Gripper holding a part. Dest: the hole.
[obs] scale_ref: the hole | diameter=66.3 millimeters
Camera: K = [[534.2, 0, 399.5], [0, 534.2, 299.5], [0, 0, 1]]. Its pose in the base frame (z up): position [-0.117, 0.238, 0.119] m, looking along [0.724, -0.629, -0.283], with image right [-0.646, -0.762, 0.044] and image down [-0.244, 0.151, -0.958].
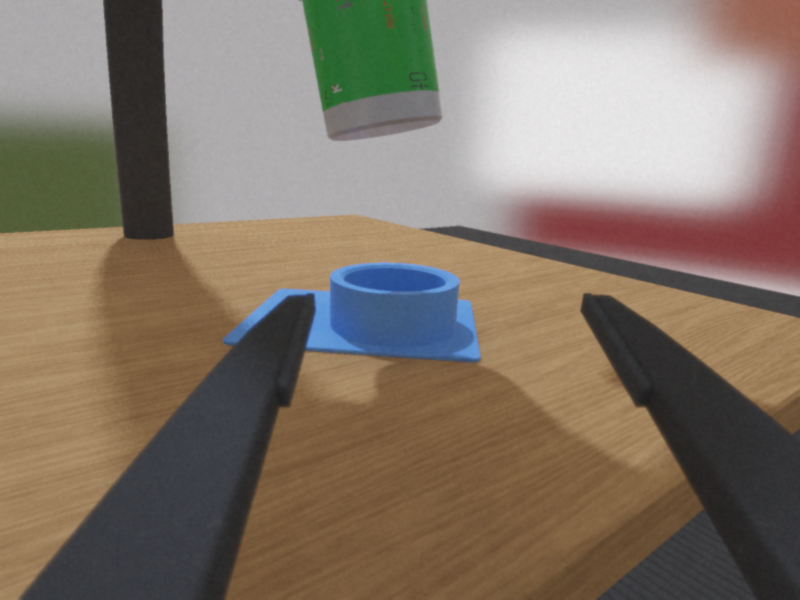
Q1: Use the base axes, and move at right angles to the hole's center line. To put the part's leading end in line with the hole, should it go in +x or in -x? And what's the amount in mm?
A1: +x, 12.4 mm
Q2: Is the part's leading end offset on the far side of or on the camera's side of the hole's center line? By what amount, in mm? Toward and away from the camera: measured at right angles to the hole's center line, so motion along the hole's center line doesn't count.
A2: Can't tell exactly from this view: probably between 32.0 mm to the camera's side and 20.0 mm to the camera's side. I'd look again from closer, or from another side.
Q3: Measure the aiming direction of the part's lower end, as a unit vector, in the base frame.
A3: [-0.18, -0.12, -0.98]
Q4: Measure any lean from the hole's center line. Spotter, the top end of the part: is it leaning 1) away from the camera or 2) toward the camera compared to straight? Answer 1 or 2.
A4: 1
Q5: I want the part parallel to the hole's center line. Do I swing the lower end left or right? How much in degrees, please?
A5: left, 12 deg
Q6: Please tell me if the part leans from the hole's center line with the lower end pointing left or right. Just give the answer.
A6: right
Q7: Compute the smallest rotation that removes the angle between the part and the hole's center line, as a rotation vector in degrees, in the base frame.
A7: [7, -10, 0]
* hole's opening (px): (395, 276)
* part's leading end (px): (385, 131)
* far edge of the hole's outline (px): (394, 265)
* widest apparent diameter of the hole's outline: 102 px
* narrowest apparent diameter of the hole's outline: 25 px
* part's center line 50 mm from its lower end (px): (370, 35)
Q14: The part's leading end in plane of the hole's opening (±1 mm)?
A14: no
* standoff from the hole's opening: 89.1 mm
